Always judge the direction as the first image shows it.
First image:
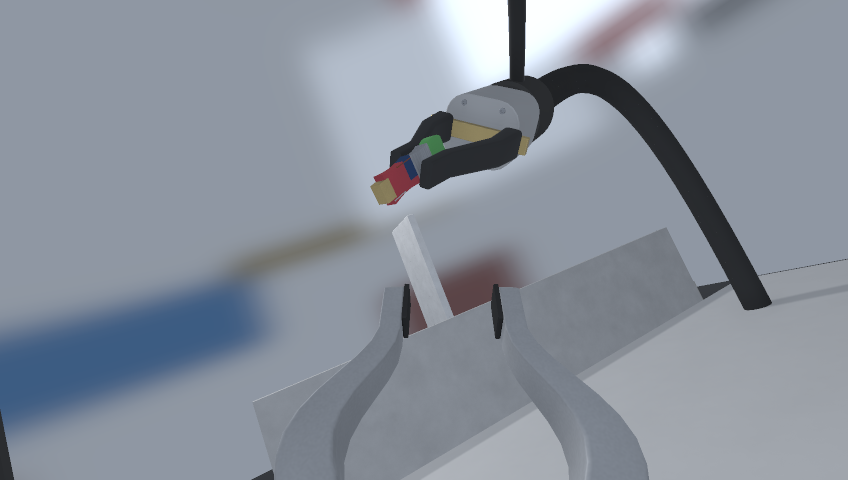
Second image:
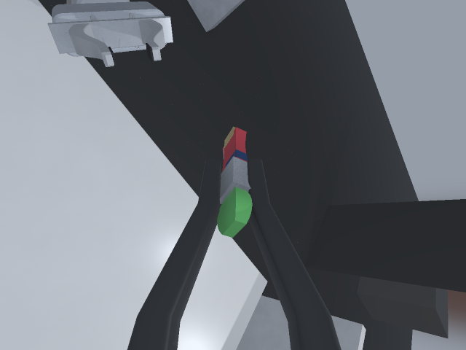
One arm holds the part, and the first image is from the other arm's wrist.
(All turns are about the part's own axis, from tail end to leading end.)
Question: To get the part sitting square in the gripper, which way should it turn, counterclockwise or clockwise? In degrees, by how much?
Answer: 28 degrees clockwise
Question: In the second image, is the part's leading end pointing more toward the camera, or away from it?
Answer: away
